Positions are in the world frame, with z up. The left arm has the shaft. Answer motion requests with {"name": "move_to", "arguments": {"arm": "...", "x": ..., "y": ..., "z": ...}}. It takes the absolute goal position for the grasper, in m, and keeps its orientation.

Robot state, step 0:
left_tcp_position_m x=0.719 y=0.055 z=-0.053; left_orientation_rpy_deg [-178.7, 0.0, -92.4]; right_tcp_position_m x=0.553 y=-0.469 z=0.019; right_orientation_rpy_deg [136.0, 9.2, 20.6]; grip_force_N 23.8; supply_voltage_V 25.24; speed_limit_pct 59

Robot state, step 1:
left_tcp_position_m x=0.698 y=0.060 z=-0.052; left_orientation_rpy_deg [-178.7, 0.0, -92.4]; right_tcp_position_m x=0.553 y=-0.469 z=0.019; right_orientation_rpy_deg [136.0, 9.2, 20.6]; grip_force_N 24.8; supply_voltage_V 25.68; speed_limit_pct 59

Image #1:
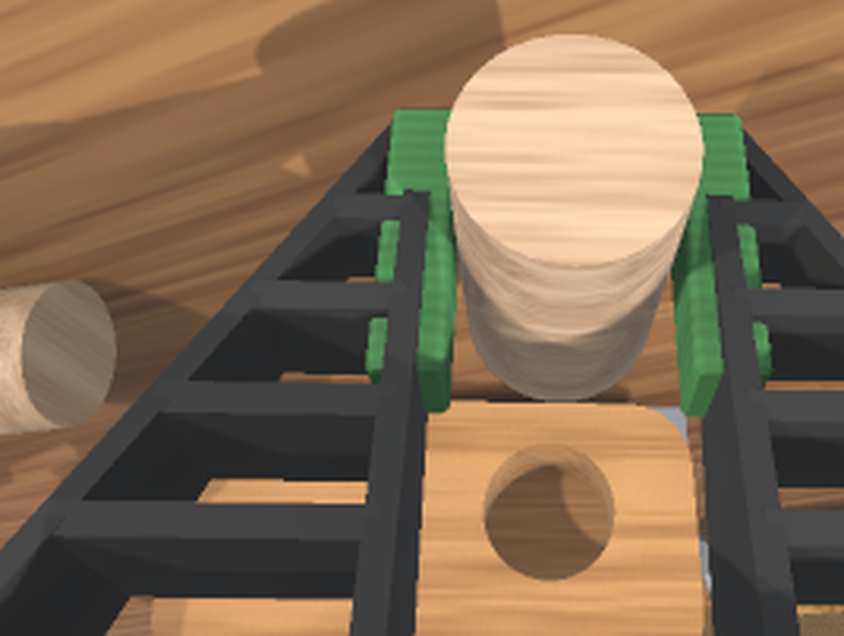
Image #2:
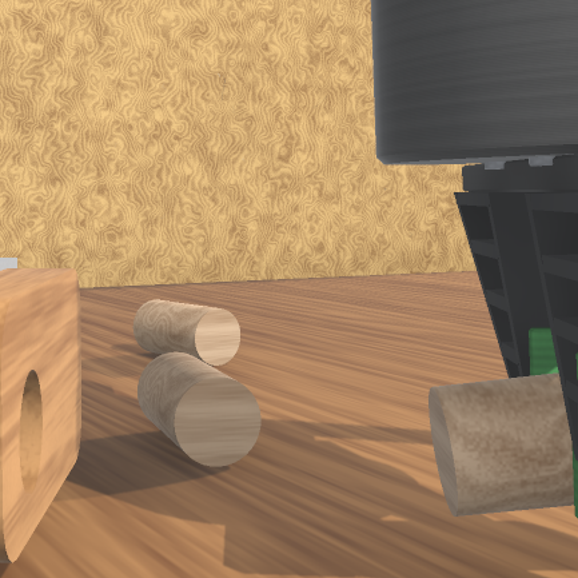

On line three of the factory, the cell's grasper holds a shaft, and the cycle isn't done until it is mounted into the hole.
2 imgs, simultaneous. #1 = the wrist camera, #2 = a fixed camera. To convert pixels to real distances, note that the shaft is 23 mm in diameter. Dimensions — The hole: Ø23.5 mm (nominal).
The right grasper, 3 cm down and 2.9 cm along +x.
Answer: {"name": "move_to", "arguments": {"arm": "right", "x": 0.582, "y": -0.469, "z": -0.011}}
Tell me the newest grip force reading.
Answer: 24.8 N
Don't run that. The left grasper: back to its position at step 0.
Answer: {"name": "move_to", "arguments": {"arm": "left", "x": 0.719, "y": 0.055, "z": -0.053}}
